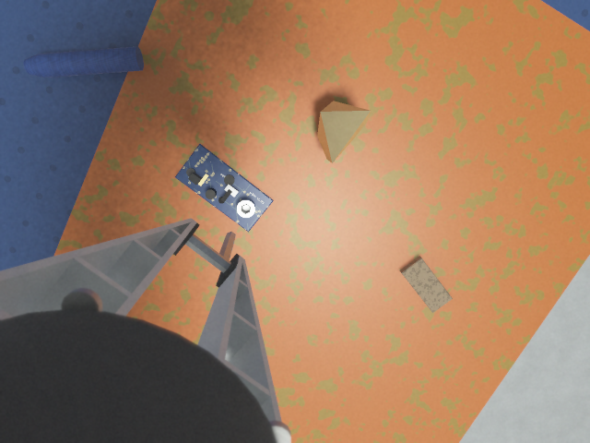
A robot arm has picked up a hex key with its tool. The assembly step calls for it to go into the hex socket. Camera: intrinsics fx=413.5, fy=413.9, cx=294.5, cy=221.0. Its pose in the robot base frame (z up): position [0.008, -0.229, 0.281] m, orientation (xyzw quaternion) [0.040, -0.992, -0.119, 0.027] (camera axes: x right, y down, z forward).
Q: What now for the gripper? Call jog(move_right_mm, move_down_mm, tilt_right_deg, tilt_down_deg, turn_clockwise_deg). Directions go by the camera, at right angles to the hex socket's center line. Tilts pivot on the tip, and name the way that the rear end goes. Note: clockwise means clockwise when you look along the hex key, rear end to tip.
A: jog(2.2, 2.0, -2, 2, -2)
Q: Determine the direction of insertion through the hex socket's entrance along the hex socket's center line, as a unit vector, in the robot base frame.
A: [0.00, 0.00, -1.00]
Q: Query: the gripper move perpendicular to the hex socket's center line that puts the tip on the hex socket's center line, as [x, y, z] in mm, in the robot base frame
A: [-2.4, 1.8, 0.0]
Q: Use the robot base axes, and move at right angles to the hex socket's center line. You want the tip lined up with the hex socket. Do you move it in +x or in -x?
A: -x
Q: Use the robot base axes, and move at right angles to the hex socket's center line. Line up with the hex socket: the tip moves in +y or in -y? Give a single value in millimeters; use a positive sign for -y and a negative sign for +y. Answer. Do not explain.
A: -1.8
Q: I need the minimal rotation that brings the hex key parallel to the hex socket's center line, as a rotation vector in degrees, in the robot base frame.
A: [-2, 2, 0]
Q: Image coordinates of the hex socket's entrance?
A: [245, 209]
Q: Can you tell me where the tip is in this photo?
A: [231, 236]
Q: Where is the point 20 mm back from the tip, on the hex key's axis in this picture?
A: [227, 246]
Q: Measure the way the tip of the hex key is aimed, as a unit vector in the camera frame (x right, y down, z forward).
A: [-0.07, -0.20, 0.98]
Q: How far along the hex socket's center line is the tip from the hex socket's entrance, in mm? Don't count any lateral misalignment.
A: Unclear when looking along the axis: roughly 71 to 101 mm. A look from the side would help.
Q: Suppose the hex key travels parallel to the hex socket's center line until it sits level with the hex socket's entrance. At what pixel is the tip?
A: [242, 206]
